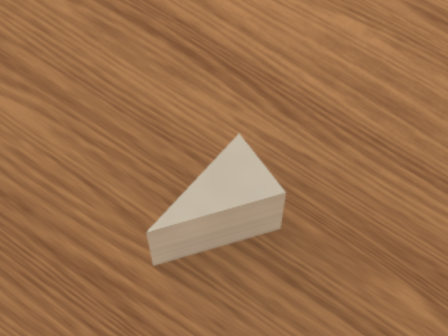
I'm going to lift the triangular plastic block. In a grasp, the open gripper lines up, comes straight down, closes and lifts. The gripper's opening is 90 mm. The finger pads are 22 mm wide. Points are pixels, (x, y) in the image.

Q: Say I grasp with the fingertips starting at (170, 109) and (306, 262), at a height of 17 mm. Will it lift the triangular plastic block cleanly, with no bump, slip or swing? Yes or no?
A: Yes
